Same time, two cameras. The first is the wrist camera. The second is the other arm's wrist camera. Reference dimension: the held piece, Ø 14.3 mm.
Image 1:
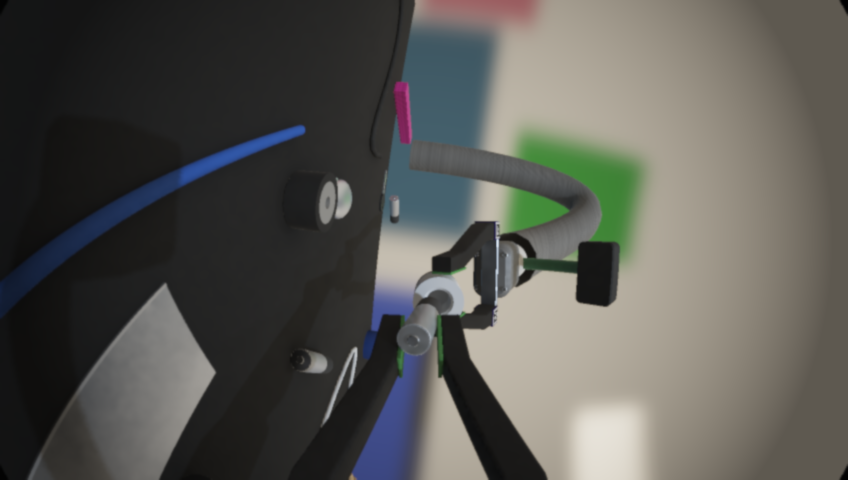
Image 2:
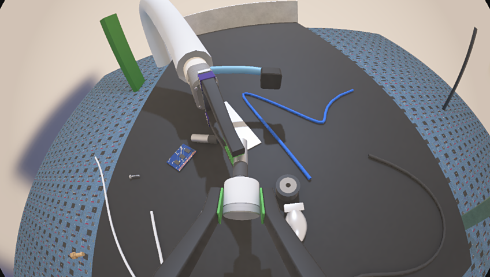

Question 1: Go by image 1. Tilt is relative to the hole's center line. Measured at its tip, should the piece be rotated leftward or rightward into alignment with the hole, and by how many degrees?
Leftward, 7.9°
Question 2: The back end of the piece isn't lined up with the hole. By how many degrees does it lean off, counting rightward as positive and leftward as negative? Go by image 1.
-7.9°
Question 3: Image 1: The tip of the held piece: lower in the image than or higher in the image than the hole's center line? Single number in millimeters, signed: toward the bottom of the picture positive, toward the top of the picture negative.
2
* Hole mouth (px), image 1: (438, 302)
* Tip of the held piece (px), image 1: (429, 308)
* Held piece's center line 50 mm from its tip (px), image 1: (413, 340)
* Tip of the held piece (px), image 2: (240, 179)
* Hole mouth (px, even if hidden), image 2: (241, 184)
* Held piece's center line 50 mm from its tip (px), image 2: (241, 142)
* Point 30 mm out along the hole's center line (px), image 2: (242, 156)
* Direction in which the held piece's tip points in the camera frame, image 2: [-0.01, 0.68, -0.73]
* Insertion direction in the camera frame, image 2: [0.00, 0.78, -0.63]
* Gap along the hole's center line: 8 mm
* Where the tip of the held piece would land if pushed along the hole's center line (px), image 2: (240, 186)
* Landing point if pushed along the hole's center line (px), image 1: (429, 305)
